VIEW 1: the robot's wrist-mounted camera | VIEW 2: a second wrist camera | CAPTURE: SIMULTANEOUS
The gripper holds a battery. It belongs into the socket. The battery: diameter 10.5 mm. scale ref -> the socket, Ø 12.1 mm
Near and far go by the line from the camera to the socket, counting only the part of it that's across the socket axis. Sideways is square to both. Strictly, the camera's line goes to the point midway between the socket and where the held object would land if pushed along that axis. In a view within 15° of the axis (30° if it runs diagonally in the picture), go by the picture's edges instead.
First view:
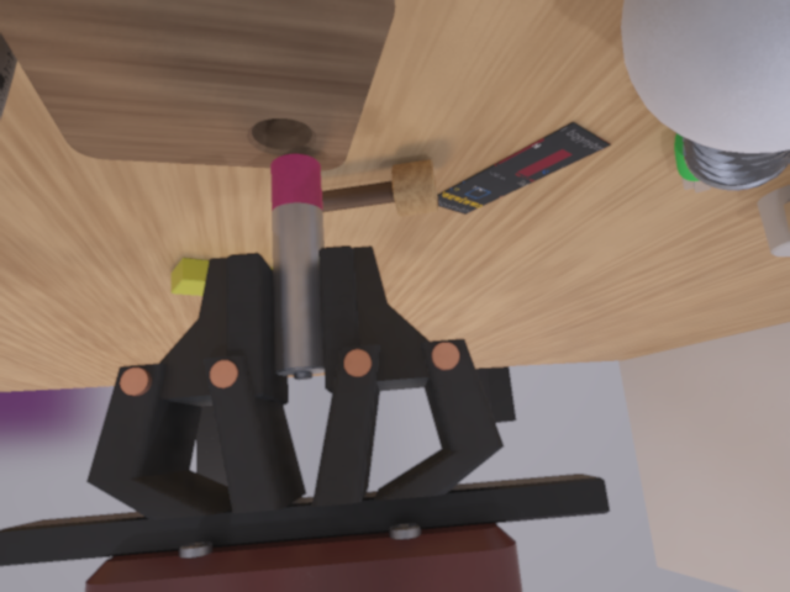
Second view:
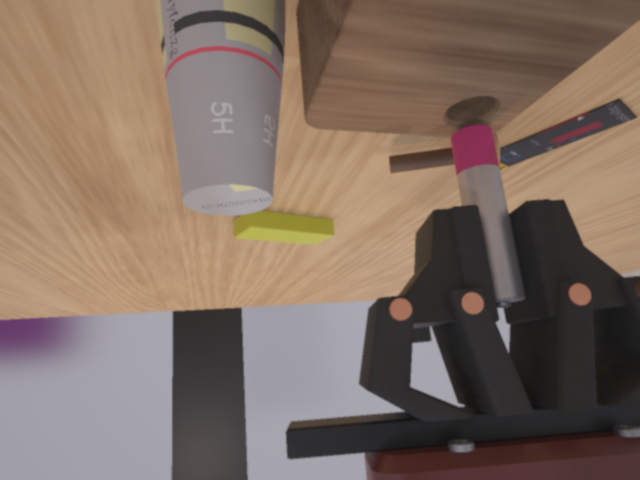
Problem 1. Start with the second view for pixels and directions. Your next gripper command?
Shift the battery 1.0 mm right and 6.1 mm towards the camera. Then guide it straight in.
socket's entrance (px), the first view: (282, 138)
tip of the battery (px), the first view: (295, 165)
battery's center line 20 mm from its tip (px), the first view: (298, 254)
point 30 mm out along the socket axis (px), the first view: (286, 279)
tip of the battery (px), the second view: (470, 133)
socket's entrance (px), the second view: (471, 111)
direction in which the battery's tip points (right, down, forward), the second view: [-0.08, -0.97, 0.25]
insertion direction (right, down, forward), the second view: [-0.08, -0.96, 0.25]
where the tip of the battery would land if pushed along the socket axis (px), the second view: (468, 123)
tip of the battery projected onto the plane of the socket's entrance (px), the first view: (295, 152)
